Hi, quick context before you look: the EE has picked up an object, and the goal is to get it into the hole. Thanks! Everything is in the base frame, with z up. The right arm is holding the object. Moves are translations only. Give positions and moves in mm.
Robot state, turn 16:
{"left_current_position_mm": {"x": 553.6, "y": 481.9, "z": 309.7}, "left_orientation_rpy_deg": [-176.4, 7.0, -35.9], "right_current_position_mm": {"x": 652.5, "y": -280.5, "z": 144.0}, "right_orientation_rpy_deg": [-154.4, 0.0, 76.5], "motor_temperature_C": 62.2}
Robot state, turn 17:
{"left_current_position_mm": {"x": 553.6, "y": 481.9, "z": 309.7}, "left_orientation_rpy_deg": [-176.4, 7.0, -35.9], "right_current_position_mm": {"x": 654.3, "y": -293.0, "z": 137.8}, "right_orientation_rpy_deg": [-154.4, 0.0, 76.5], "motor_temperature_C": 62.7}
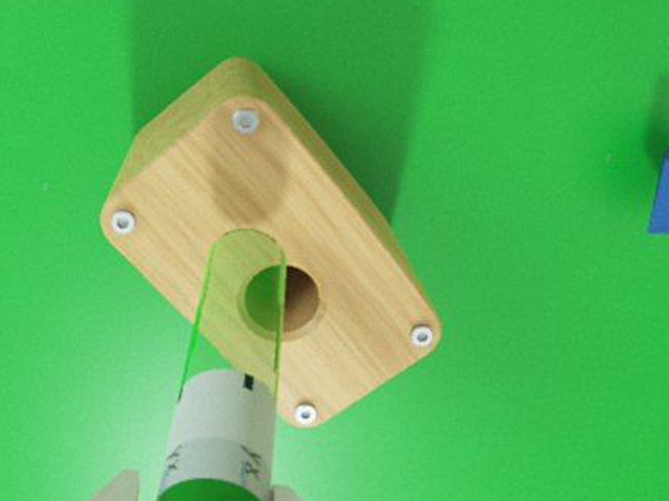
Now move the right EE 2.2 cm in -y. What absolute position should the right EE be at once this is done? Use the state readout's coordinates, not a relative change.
{"x": 654.3, "y": -315.0, "z": 137.8}
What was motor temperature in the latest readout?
62.7 C
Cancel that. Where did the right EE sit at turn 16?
{"x": 652.5, "y": -280.5, "z": 144.0}
